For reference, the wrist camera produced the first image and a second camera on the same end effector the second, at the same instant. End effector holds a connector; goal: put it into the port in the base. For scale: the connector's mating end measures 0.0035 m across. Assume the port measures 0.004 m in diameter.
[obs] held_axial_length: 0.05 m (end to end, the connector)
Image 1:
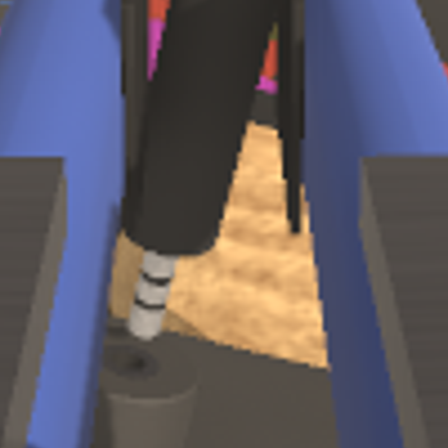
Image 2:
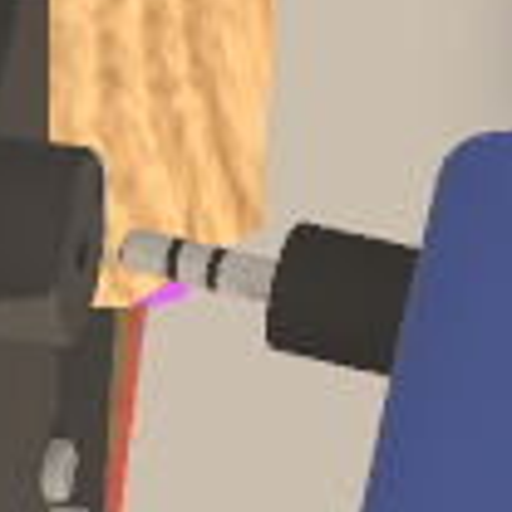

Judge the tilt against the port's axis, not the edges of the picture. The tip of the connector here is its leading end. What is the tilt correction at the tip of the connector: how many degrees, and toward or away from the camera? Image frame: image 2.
7.3° toward the camera

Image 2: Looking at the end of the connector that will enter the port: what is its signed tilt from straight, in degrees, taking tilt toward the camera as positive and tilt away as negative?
-7.3°

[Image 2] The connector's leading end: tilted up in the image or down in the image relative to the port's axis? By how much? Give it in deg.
5.7° up

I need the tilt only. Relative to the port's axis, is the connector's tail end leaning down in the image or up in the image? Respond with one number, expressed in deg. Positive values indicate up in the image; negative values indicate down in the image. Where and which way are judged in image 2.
-5.7

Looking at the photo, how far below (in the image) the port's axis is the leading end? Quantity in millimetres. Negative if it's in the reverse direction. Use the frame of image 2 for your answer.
-0.5

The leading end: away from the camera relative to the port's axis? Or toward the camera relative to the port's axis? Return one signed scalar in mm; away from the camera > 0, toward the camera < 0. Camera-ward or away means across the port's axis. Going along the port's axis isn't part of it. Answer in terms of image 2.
2.0

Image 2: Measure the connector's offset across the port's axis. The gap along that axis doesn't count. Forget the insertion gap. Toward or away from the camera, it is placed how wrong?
Too far away from the camera
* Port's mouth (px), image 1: [128, 361]
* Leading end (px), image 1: [142, 331]
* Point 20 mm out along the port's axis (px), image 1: [166, 198]
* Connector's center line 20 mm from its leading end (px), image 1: [180, 181]
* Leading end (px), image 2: [124, 247]
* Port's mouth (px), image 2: [82, 247]
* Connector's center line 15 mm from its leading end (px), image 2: [299, 288]
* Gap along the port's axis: 3.0 mm
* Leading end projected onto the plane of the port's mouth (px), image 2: [88, 242]
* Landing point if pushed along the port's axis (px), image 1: [136, 354]

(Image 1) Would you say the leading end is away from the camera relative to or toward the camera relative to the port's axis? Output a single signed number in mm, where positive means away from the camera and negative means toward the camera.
1.9
